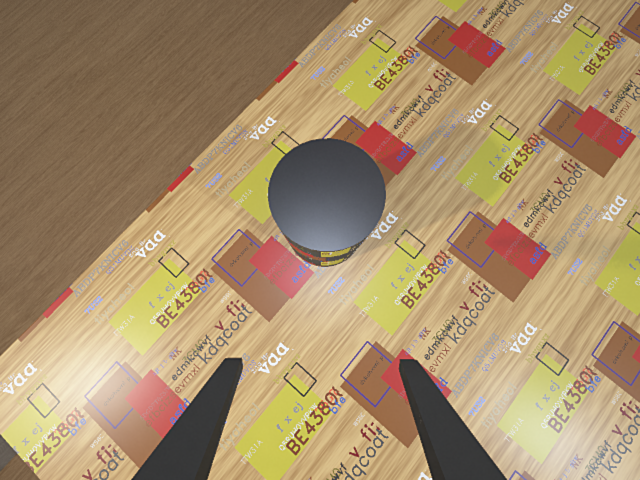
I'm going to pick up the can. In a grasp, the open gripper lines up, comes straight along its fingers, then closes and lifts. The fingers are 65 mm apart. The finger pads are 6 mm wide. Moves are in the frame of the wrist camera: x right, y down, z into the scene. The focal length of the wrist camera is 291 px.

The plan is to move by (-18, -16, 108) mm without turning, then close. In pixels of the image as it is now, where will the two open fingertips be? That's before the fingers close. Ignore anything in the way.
(256, 283) and (338, 284)

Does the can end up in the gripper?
No
